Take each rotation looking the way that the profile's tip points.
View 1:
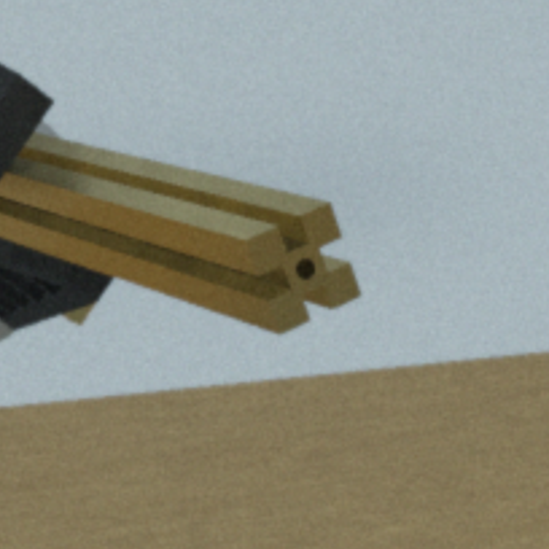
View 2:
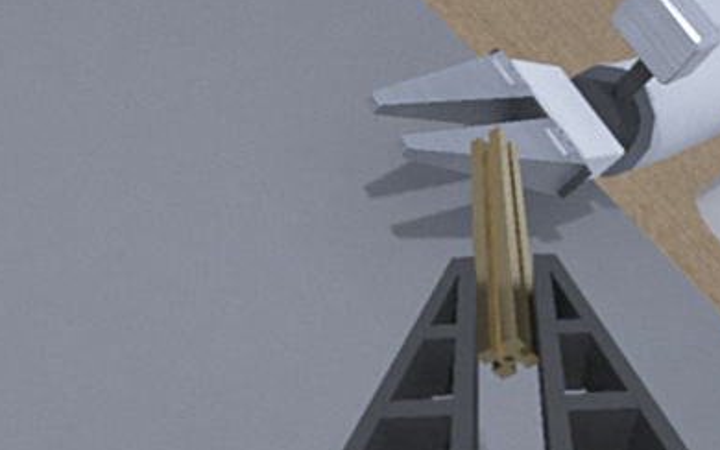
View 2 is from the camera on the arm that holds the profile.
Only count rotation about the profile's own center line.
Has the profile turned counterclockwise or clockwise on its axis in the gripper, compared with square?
Counterclockwise
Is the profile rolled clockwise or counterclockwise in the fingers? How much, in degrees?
Counterclockwise, 31°
